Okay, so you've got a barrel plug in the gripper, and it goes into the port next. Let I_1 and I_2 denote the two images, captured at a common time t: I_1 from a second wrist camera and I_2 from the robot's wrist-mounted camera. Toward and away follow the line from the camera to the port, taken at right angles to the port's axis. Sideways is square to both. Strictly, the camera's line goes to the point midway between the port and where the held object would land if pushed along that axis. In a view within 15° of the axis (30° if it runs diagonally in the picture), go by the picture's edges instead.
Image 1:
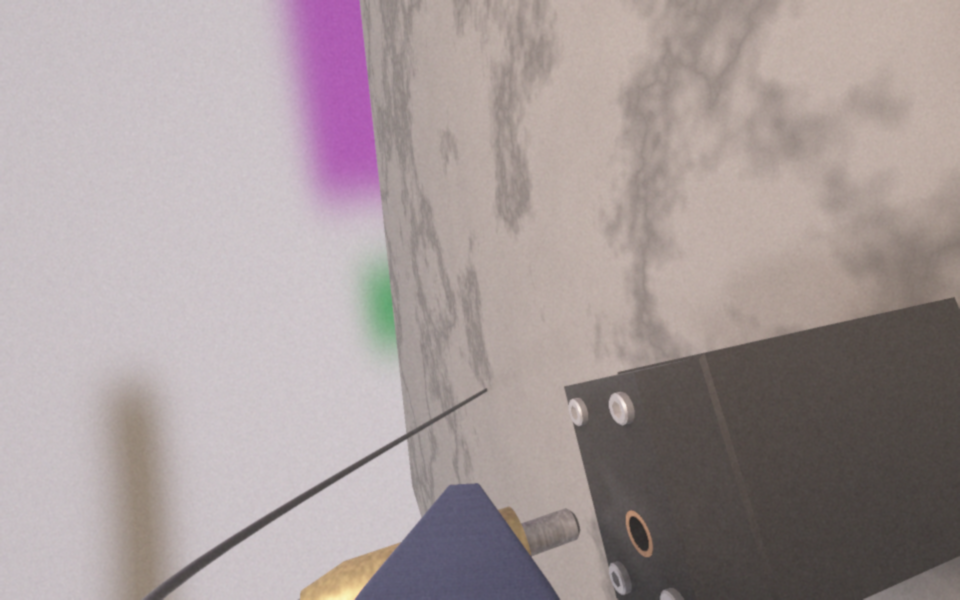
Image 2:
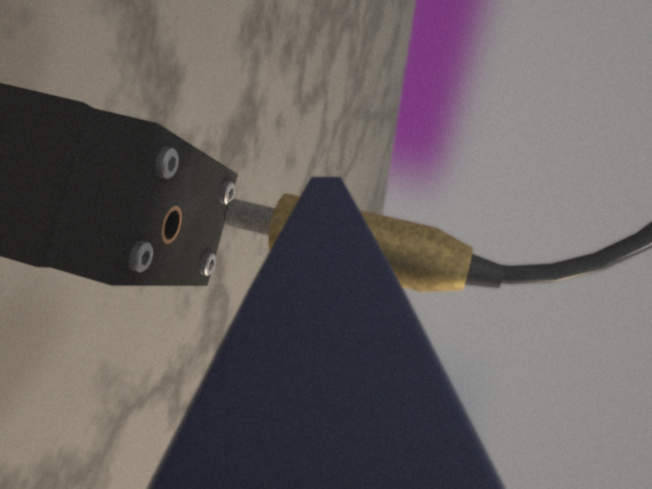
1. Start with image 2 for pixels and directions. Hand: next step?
Tilt the barrel plug's rear end 2.0 degrees further from the camera, pivoting on its tip. Move the barrel plug 5.3 mm toward the bottom of the picture and 3.5 mm nearer to the camera. Then slide it straight in.
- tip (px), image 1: (574, 522)
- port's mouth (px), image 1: (638, 533)
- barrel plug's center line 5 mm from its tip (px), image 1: (549, 531)
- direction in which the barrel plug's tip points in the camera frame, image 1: [0.94, -0.19, 0.28]
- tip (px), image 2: (228, 211)
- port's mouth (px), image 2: (171, 224)
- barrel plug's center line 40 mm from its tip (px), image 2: (429, 259)
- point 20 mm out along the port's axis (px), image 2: (268, 250)
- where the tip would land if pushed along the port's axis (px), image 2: (186, 200)
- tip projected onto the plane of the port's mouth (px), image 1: (617, 508)
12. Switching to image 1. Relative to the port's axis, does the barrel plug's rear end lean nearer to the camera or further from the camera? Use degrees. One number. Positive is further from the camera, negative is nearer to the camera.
1.4
